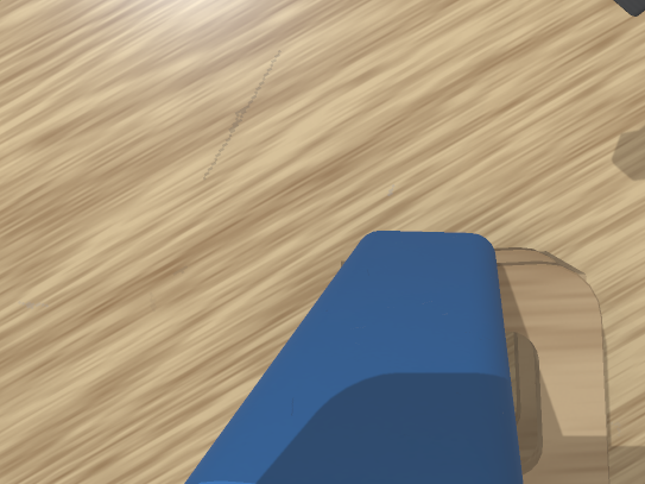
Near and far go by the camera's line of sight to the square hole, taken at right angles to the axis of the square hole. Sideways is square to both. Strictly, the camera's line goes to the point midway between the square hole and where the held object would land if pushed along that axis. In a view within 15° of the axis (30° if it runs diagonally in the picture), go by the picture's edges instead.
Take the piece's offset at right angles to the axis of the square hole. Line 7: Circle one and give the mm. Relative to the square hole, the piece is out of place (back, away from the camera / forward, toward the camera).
Forward, toward the camera, 28.8 mm
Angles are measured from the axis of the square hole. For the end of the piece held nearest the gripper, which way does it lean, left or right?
left
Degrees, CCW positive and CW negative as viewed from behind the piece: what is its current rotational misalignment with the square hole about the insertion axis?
-3°
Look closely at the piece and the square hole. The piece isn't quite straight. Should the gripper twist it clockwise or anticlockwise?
anticlockwise
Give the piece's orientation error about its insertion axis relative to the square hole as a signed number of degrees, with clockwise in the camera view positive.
3°
